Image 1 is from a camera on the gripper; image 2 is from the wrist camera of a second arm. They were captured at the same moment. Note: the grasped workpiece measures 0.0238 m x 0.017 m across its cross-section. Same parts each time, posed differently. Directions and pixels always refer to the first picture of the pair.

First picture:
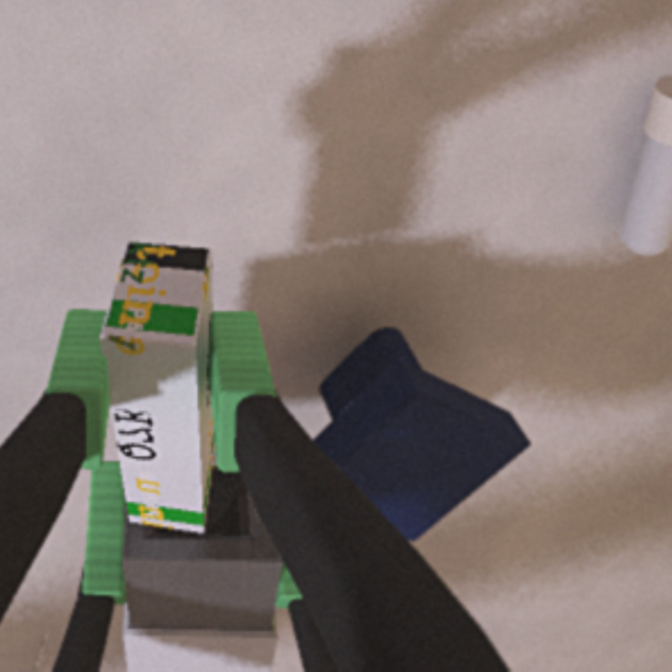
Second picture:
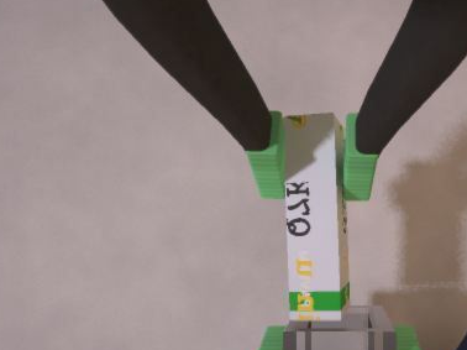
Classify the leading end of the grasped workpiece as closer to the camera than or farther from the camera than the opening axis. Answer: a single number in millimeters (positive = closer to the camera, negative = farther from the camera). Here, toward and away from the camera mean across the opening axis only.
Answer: 3.4
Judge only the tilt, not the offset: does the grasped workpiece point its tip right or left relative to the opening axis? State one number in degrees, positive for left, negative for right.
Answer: -2
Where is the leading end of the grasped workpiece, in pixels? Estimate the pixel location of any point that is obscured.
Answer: (174, 478)
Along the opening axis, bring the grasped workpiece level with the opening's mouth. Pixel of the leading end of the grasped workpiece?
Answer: (174, 482)

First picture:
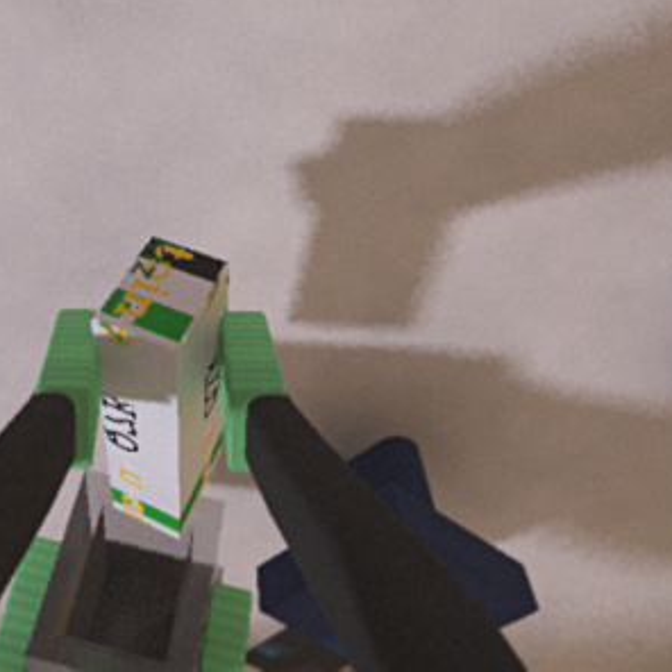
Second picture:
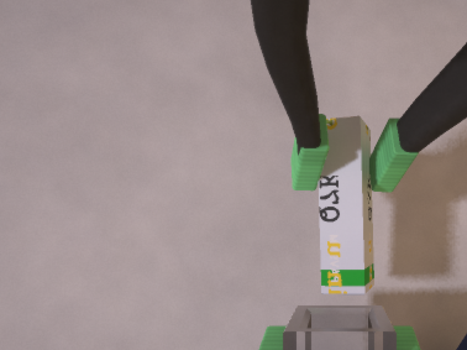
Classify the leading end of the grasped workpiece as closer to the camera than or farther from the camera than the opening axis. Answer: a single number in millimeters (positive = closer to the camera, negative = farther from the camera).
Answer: -18.2
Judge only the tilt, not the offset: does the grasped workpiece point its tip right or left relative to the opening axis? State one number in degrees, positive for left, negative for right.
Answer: -2
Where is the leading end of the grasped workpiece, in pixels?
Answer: (168, 478)
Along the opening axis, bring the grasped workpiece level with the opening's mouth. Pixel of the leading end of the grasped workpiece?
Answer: (168, 493)

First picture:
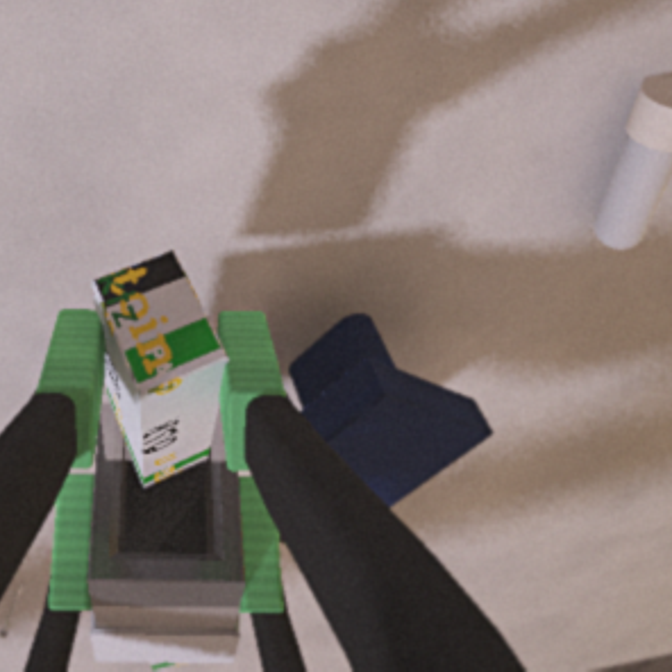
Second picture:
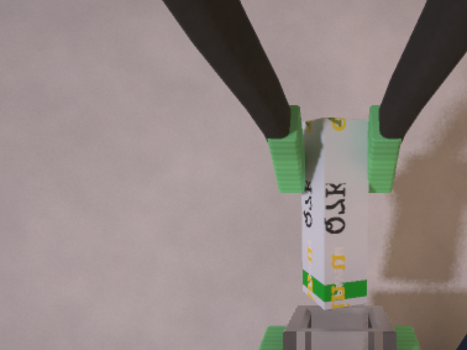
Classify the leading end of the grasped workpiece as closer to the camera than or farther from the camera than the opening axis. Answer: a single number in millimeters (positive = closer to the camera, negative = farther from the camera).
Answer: -12.5
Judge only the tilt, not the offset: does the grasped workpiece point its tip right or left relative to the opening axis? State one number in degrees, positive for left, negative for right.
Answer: 0
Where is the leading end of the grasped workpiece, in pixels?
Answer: (156, 426)
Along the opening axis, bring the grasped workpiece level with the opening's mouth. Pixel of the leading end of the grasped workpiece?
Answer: (156, 435)

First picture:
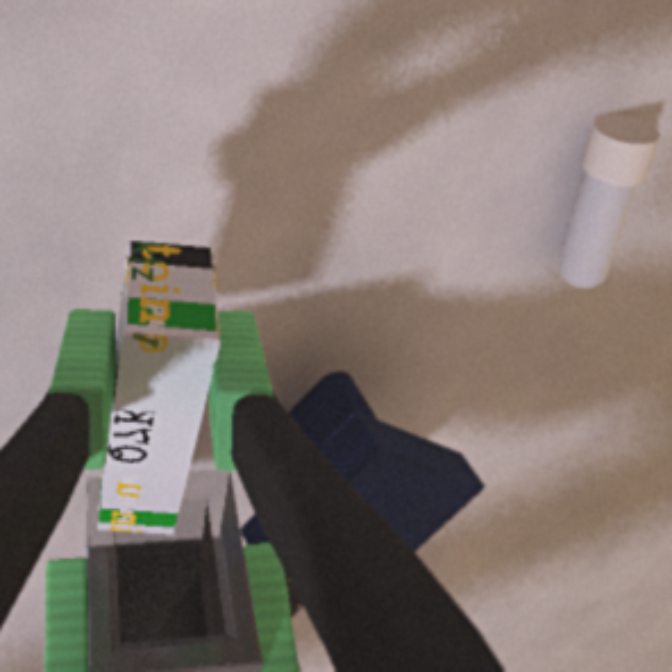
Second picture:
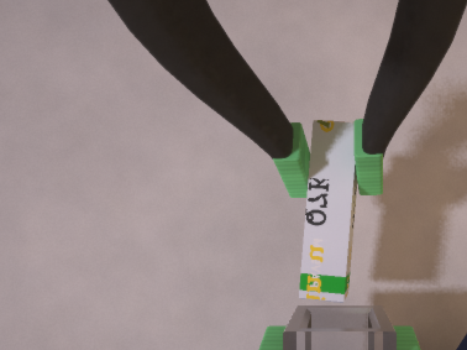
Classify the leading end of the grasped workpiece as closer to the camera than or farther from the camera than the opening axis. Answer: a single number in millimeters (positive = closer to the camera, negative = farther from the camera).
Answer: -15.4
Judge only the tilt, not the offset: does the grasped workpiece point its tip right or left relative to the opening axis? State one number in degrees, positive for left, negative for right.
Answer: 4
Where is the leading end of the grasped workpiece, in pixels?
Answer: (136, 482)
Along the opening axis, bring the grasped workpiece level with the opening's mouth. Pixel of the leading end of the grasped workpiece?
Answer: (136, 492)

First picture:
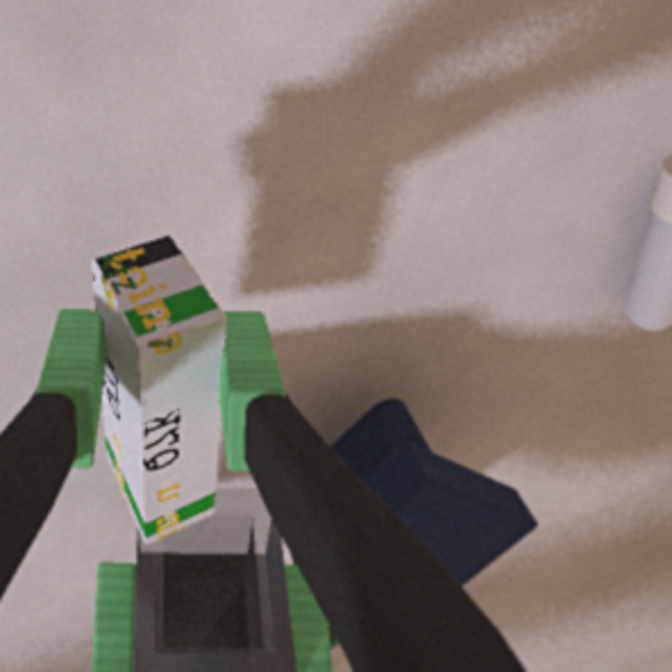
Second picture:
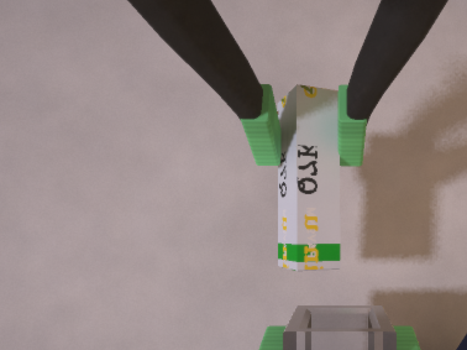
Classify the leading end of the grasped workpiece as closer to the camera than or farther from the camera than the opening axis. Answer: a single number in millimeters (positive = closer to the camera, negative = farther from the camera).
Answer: -12.0
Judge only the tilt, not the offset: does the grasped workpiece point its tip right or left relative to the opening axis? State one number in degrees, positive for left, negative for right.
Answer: 0
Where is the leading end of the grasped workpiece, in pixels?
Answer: (158, 484)
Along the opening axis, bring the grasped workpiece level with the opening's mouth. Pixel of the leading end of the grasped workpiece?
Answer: (158, 519)

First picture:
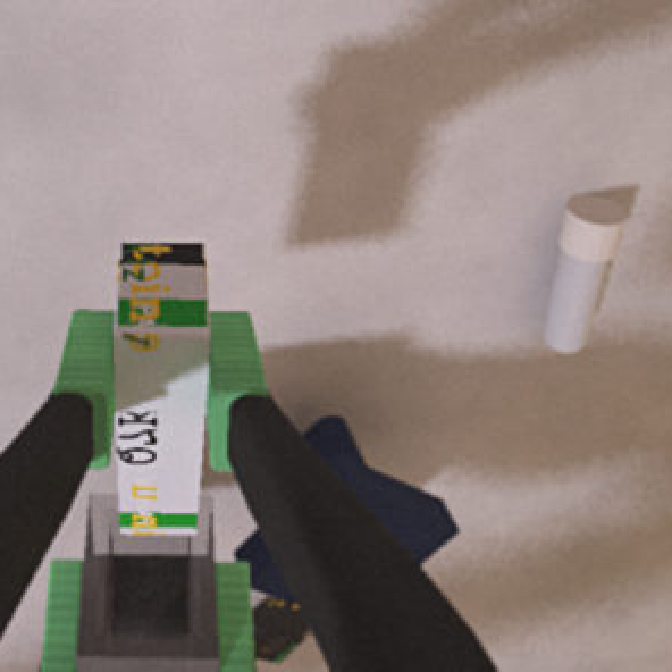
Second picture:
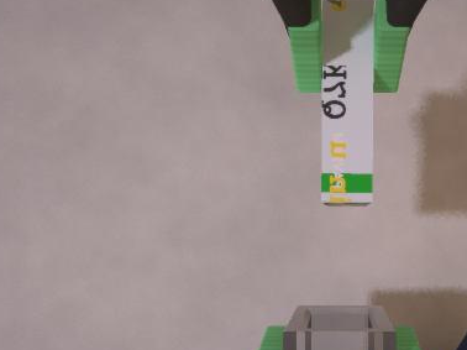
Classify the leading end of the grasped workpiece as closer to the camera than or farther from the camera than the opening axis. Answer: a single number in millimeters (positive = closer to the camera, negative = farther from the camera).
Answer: 0.1
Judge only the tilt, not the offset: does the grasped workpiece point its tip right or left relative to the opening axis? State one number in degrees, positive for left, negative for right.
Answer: 0
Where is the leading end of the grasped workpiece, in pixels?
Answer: (158, 485)
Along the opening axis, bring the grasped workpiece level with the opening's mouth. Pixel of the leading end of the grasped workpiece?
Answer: (158, 569)
